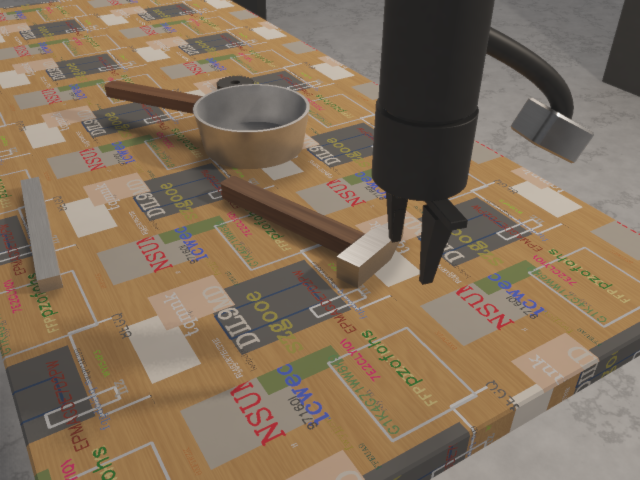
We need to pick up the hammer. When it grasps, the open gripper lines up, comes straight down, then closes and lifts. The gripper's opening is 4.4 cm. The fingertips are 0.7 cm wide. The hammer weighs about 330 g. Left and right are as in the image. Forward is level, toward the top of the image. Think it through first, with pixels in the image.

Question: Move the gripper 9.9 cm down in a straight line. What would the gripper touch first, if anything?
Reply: Path of the gripper's tip: [409, 260] to [398, 361]
Height above the table: 8.6 cm to -1.3 cm
After 8.7 cm, a finger hits the table at [415, 369].
Answer: The table
